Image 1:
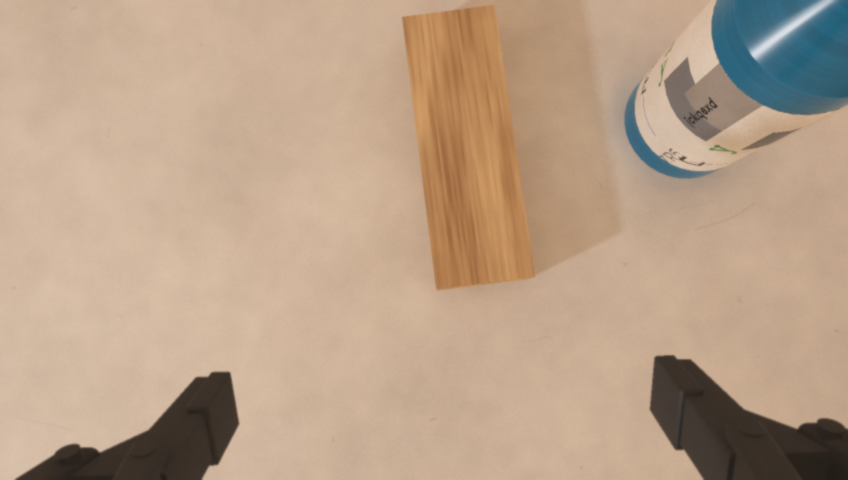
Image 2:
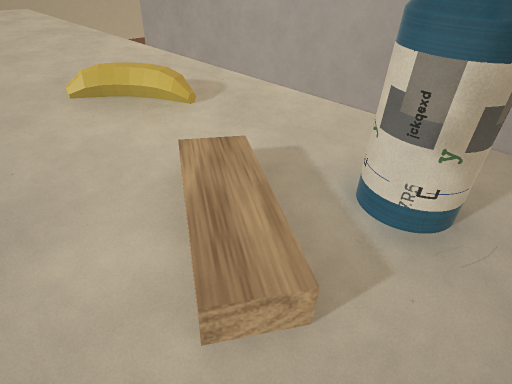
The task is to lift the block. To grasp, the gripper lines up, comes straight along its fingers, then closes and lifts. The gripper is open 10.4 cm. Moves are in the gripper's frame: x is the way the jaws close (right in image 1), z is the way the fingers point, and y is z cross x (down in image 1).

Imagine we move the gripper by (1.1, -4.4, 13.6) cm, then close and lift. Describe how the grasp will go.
It's held firmly, and lifts cleanly.
